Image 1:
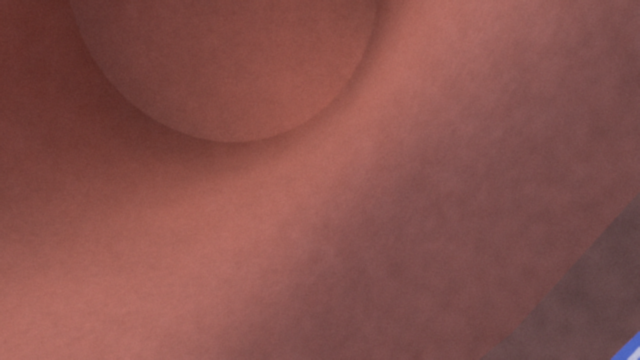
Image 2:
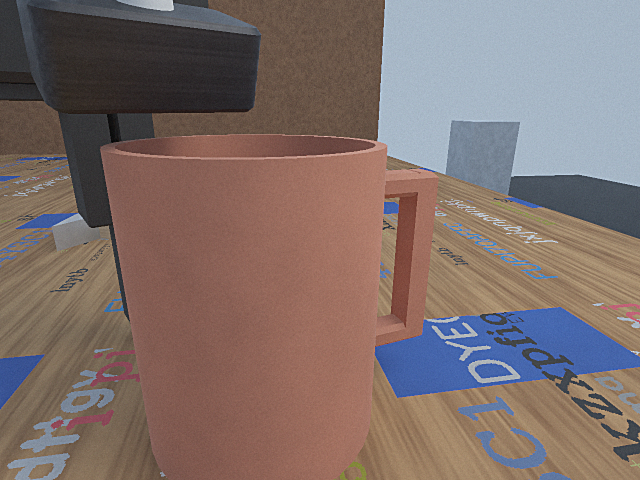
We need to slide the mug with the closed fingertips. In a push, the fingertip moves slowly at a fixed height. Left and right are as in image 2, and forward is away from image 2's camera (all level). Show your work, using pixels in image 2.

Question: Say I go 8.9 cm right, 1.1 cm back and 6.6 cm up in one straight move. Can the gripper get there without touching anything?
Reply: Path of the gripper's tip: (138, 319) to (308, 201)
Height above the table: 0.9 cm to 7.5 cm
After 4.8 cm, a finger hits the mug at (212, 157).
Answer: No
